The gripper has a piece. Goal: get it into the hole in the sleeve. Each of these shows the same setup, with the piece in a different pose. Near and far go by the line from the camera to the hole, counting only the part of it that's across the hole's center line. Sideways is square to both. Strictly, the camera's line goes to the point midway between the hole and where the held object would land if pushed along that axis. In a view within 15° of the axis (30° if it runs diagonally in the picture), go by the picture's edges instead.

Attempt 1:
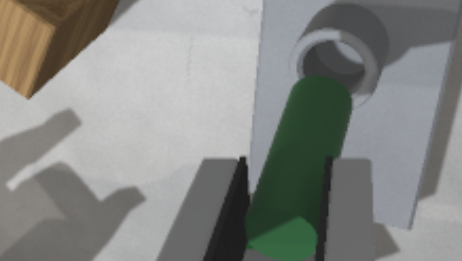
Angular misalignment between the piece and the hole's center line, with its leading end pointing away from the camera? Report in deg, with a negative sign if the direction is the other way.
-8
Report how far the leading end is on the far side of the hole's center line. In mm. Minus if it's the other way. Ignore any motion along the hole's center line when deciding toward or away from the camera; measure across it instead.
1.6
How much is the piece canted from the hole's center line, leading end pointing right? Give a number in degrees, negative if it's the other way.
-5

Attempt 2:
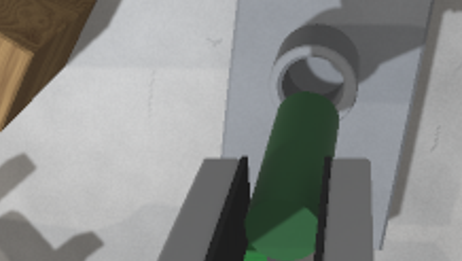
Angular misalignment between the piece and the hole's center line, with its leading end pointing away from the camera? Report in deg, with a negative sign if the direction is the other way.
-6
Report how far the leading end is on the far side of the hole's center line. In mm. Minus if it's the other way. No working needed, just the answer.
2.2
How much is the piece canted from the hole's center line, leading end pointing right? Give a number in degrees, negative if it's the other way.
1

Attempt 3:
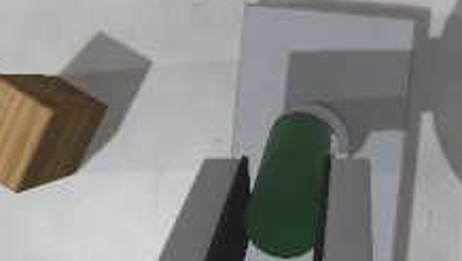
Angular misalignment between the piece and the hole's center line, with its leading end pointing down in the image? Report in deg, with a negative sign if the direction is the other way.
-18
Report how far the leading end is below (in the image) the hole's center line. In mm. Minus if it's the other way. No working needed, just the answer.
-2.5
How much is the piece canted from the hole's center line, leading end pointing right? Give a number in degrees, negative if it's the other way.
0
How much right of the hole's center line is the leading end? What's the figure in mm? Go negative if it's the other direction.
-0.4

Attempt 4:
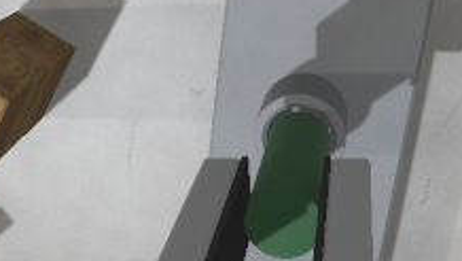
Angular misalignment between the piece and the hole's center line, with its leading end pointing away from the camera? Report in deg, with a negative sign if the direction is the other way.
0
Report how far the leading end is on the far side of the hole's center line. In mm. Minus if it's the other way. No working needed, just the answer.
-0.1
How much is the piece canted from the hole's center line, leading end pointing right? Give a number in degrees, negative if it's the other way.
0
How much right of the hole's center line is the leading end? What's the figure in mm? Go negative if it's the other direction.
0.2

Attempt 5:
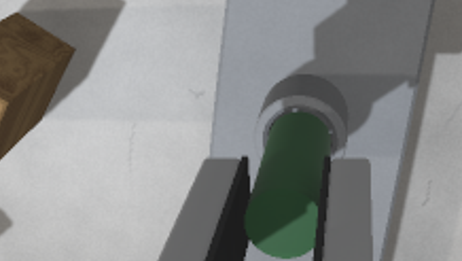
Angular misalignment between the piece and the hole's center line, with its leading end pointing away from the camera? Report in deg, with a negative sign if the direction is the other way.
0
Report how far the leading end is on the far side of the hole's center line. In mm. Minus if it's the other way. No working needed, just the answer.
0.0
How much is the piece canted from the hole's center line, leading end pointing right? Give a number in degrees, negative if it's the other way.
0
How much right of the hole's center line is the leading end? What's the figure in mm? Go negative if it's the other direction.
0.0

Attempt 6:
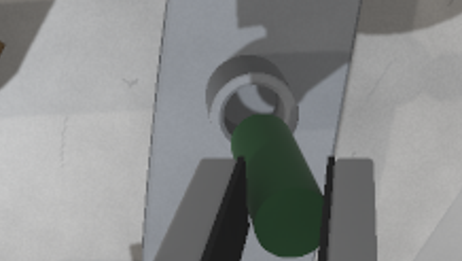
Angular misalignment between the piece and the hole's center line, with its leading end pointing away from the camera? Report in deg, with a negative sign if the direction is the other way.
0
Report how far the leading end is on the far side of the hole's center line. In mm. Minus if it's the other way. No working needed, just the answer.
2.4
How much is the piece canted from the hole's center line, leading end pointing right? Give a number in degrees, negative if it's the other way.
0

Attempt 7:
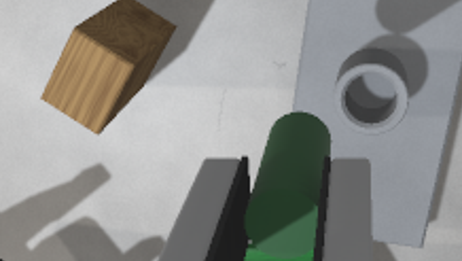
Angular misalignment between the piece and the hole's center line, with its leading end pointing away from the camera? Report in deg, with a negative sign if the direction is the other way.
1
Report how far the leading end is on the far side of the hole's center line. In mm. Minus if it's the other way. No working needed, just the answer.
-2.6
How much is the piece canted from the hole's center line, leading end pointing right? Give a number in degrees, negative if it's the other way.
-2
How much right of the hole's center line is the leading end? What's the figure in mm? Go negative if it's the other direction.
-14.9
